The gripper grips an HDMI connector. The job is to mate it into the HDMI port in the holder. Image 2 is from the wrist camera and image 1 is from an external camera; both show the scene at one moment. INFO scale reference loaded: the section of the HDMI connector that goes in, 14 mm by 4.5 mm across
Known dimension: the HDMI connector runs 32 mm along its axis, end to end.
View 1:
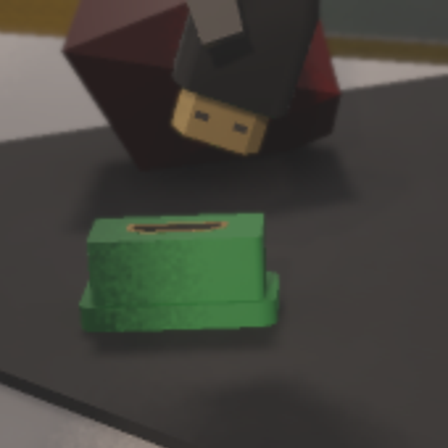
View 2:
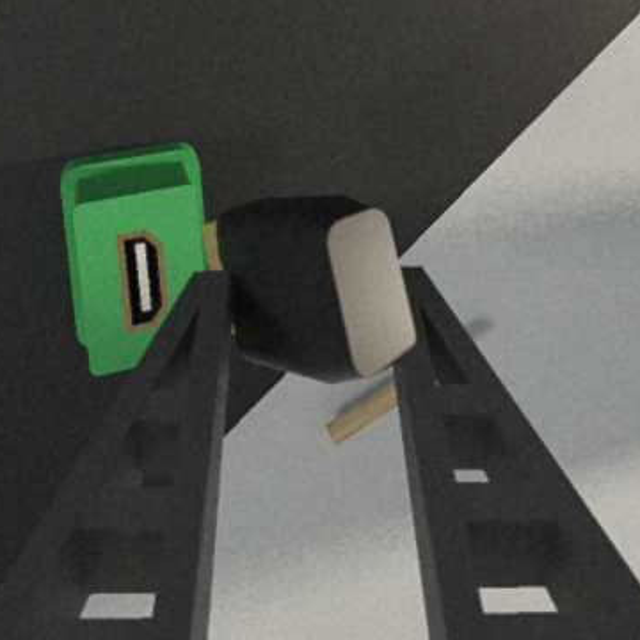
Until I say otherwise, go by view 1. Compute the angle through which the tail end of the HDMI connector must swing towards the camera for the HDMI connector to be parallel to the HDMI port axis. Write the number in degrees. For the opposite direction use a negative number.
-24
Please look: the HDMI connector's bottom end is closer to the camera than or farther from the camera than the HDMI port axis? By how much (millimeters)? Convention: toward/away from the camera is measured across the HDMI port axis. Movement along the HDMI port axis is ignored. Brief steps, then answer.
View 1: tip at x=214, y=138, HDMI port at x=176, y=227
View 2: tip at x=224, y=271, HDMI port at x=143, y=280
Let g be the gap along the axis, d the offset away from view 1's camera, and s the offset to the right in view 1
s ≈ 6.9 mm
In view 1 it looks 13.1 mm out along the axis: 0.98 g + 0.2 d = 13.1
In view 2 it looks 10.8 mm across the axis (right is positive): -1.0 d - 0.01 s = 10.8
Solving: g = 15.6 mm, d = -10.9 mm
Final answer: Closer, 10.9 mm
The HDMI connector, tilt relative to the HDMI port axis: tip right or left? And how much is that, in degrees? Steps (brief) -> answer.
Tip at x=214, y=138
20 mm back along its center line: x=251, y=23
If it were straight, that would be at x=207, y=0
The difference has a component of 41.5 px right
At about 6.6 px/mm, that's 41.5 / 6.6 = 6.3 mm
Its tail end leans asin(6.3 / 20) = 18° that way, so its tip points left
Final answer: Left, 18°
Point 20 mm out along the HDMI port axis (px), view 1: x=168, y=99
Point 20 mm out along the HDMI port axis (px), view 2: x=156, y=360
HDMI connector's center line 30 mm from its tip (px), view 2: x=362, y=288
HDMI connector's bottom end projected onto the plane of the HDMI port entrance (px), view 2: x=206, y=221
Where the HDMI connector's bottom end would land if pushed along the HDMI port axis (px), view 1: x=220, y=239
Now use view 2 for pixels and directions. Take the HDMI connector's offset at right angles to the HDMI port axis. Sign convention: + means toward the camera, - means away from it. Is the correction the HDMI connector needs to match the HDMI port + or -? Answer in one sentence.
The correction is -.
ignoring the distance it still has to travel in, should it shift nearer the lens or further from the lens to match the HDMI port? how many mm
further from the lens, 6.0 mm
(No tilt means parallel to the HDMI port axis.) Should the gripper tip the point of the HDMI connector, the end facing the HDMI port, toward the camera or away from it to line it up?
Toward the camera
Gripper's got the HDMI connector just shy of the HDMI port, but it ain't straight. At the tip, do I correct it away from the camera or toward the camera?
Toward
